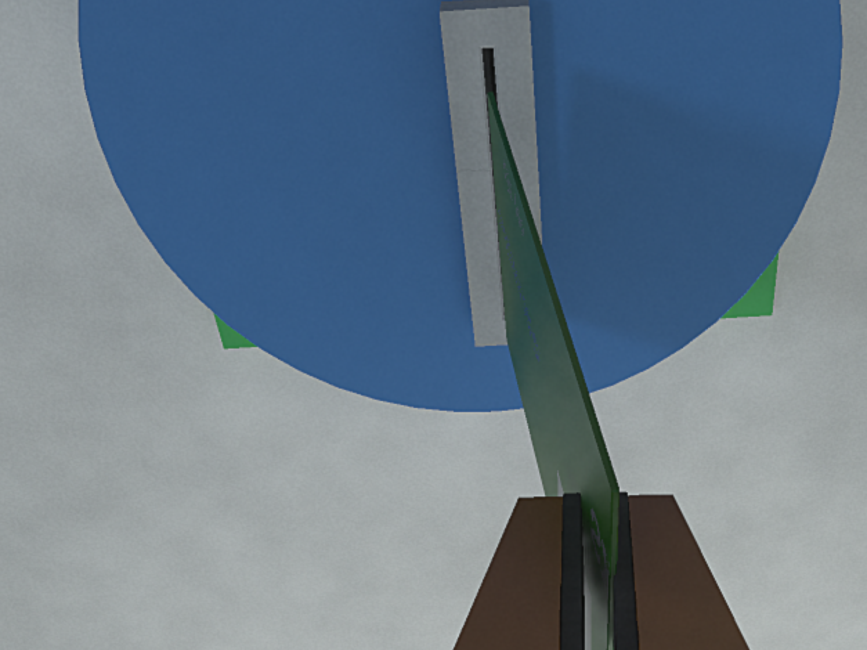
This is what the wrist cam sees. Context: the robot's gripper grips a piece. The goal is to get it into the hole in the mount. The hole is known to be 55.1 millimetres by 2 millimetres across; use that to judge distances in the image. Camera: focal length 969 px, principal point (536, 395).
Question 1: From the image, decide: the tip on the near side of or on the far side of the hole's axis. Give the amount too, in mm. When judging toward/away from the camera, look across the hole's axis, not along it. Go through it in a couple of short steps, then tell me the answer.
Tip at (500, 228), hole at (499, 194)
Gap along the axis ≈ 11.6 mm
Pushed straight in, it lands at (500, 201)
Its miss has a component of 6.9 px to the far side
Scale that way ≈ 4.83 px/mm
Offset = 6.9 / 4.83 = 1.4 mm
Answer: Far side, 1.4 mm

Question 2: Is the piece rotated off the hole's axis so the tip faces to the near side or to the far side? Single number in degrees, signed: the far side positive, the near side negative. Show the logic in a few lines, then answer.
Tip at (500, 228)
50 mm back along its center line: (553, 422)
If it were straight, that would be at (500, 386)
The difference has a component of 40.2 px to the far side
At about 5.58 px/mm, that's 40.2 / 5.58 = 7.2 mm
Its rear end leans asin(7.2 / 50) = 8° that way, so its tip points to the near side
Answer: -8

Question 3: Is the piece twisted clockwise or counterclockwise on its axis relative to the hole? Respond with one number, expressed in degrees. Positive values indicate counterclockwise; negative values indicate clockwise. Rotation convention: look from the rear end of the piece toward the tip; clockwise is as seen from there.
0

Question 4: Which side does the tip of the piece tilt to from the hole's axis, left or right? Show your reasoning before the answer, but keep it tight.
Tip at (500, 228)
50 mm back along its center line: (553, 422)
If it were straight, that would be at (500, 386)
The difference has a component of 54.2 px right
At about 6.93 px/mm, that's 54.2 / 6.93 = 7.8 mm
Its rear end leans asin(7.8 / 50) = 9° that way, so its tip points left
Answer: Left

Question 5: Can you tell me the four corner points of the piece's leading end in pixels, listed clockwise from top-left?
(487, 99), (493, 99), (510, 333), (506, 334)

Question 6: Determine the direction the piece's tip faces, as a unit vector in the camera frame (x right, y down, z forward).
[-0.18, -0.69, 0.70]

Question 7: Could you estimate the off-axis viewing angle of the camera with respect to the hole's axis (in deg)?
24°

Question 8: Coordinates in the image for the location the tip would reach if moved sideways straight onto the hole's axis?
(499, 221)

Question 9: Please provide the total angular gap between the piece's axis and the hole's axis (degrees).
12°
